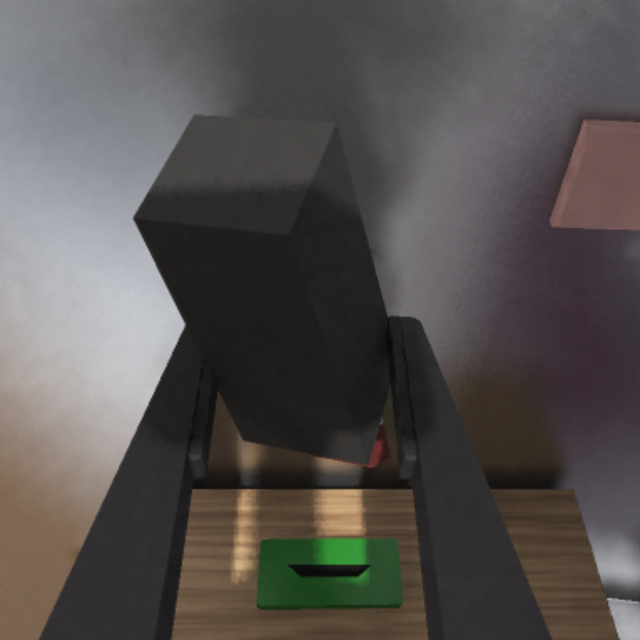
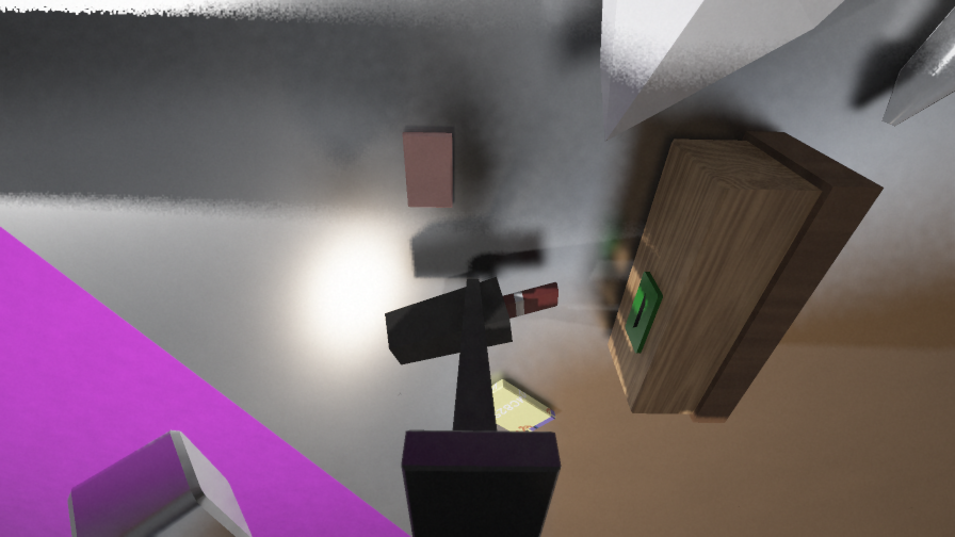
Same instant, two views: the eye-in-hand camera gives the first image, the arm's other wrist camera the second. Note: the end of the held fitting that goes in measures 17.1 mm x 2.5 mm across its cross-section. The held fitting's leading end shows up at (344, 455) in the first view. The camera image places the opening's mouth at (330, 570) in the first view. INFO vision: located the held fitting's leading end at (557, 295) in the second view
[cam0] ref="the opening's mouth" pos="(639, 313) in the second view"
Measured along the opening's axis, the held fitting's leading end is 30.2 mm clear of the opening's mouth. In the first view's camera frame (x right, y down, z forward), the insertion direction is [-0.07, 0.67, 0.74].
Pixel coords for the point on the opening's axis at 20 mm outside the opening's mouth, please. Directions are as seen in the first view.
(334, 522)
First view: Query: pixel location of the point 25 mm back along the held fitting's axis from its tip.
(317, 385)
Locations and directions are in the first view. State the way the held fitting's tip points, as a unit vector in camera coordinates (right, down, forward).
[0.14, 0.52, 0.84]
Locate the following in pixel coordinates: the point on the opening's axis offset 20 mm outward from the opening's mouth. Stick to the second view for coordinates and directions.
(586, 312)
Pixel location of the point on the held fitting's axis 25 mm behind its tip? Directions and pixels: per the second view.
(494, 312)
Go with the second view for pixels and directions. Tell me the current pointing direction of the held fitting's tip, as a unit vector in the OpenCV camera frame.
[0.97, -0.26, 0.02]
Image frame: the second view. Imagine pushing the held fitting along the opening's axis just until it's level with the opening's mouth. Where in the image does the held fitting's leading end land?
(634, 297)
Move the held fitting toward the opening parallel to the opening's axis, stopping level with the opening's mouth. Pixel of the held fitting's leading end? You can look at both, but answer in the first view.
(336, 537)
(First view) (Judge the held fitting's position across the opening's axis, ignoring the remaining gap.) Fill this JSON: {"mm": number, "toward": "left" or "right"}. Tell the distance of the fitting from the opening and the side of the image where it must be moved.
{"mm": 0.7, "toward": "left"}
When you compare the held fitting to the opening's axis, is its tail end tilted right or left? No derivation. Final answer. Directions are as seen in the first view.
Left
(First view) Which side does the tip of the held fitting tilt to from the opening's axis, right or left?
Right
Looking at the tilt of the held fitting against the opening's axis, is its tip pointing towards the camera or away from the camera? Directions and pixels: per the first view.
Away
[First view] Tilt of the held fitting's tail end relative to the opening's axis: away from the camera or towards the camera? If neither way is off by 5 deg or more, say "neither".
Towards
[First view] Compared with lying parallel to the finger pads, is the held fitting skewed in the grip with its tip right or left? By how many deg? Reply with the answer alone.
12 deg right
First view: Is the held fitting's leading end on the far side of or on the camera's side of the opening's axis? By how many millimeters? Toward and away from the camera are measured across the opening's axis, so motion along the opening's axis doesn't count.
7.7 mm to the far side
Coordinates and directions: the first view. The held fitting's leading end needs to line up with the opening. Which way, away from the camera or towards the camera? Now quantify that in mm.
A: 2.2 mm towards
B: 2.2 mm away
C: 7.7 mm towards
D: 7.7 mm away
C
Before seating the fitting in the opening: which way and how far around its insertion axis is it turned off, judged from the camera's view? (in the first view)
clockwise 18°
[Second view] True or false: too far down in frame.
False
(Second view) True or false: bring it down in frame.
True
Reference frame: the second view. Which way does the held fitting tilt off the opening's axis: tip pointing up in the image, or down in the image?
Up
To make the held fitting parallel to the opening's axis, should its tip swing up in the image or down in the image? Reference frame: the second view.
Down
